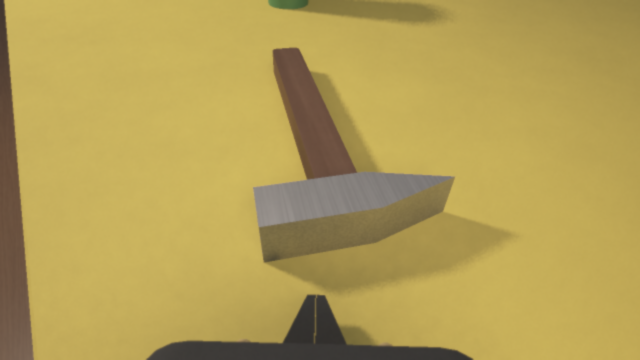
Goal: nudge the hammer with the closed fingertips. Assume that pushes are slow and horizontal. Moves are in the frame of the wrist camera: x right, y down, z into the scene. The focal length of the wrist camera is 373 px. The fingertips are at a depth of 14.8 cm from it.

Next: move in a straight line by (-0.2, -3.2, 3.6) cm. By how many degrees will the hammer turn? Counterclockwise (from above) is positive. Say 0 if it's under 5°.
-17
